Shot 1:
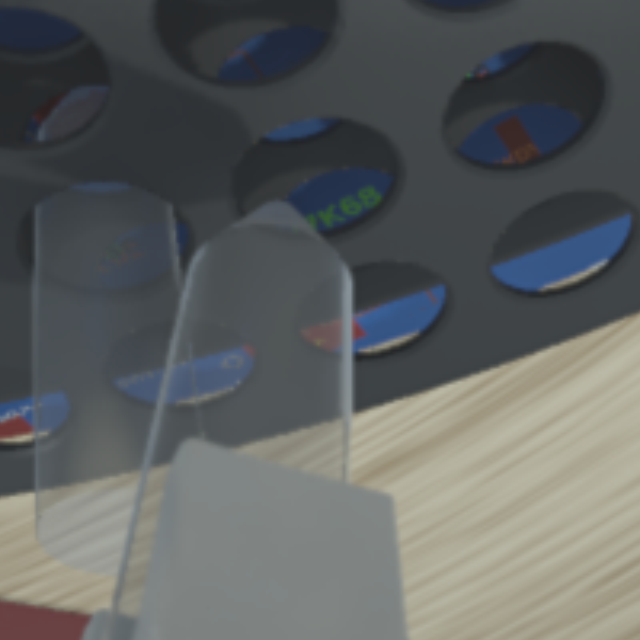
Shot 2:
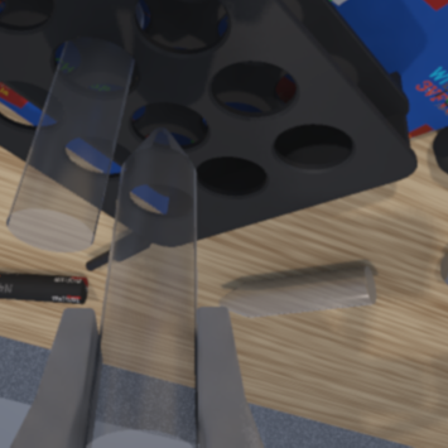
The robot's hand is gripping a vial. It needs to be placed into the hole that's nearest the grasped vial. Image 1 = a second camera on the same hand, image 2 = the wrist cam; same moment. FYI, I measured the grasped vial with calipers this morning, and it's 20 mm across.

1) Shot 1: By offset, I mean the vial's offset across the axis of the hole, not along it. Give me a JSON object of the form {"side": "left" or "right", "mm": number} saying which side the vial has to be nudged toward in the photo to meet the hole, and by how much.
{"side": "right", "mm": 6.1}
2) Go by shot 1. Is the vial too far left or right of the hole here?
left
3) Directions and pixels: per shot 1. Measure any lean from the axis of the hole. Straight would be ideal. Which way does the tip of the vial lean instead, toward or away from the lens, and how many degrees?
Away from the lens, 13.4°
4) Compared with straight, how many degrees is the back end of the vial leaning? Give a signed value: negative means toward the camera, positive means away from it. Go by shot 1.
-13.4°
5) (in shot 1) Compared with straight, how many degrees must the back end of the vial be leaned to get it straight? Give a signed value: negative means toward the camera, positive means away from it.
+13.4°
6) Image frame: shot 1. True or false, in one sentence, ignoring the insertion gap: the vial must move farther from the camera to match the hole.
True, it must move farther from the camera.
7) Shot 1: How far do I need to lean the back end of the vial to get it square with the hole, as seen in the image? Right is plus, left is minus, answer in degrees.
9.3°
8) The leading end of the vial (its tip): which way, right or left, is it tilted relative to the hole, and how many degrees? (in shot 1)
Right, 9.3°
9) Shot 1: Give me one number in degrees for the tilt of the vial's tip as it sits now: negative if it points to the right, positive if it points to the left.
-9.3°
